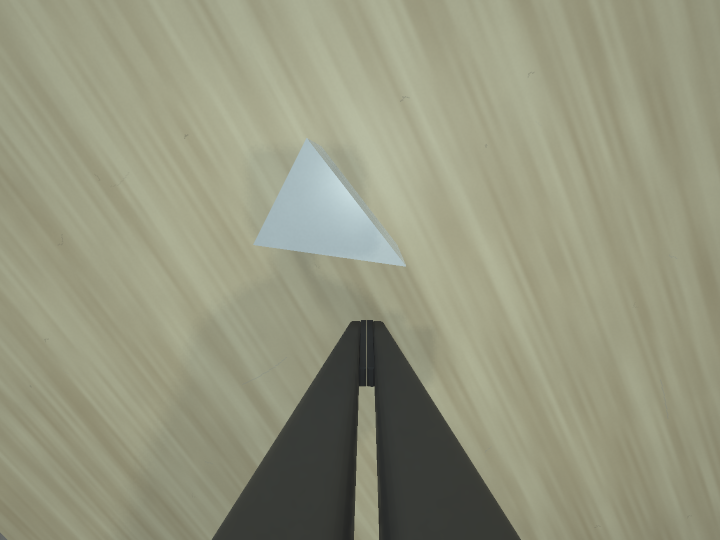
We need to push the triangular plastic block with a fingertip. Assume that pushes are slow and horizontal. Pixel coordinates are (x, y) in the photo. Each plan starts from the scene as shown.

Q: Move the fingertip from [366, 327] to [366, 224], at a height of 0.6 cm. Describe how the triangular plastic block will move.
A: It slides, and turns counterclockwise by about 25° (seen from above).

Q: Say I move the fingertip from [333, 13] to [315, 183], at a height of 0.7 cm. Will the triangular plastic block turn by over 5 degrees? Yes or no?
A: Yes

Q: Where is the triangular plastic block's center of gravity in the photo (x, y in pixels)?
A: [328, 212]
